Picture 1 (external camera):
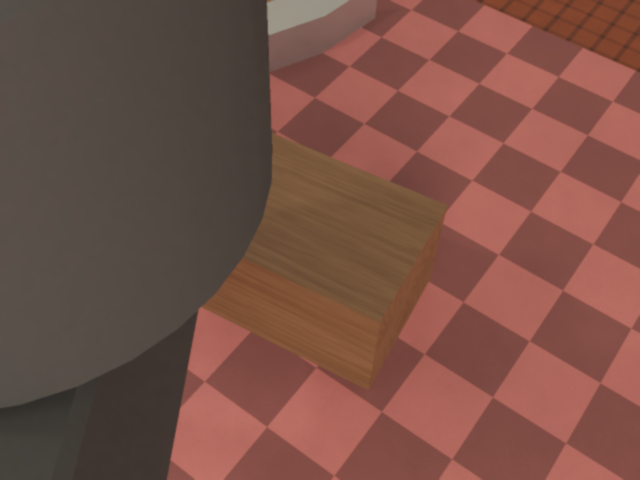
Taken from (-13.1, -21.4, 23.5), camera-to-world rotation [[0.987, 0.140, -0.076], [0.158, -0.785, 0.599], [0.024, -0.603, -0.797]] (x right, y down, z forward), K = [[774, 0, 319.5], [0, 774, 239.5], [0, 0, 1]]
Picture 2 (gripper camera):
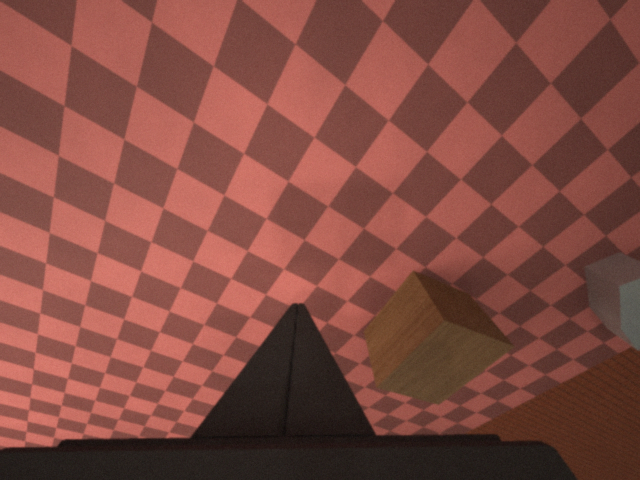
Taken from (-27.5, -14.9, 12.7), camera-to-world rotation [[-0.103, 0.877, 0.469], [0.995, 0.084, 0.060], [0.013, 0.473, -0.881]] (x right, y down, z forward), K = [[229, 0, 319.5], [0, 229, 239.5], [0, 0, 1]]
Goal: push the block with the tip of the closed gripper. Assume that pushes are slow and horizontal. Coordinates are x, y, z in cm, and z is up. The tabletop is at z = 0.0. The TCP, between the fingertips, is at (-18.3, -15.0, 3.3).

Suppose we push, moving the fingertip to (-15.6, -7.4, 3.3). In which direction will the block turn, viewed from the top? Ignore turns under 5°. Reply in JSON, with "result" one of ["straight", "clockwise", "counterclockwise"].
{"result": "straight"}

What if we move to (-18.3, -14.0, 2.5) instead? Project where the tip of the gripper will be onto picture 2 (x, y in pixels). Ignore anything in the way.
(316, 297)

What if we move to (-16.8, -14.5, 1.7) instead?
(306, 305)

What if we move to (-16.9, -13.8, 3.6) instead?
(317, 329)

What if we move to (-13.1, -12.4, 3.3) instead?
(332, 366)

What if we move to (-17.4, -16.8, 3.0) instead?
(266, 311)

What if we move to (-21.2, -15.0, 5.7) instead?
(298, 294)

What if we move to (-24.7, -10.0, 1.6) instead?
(407, 192)
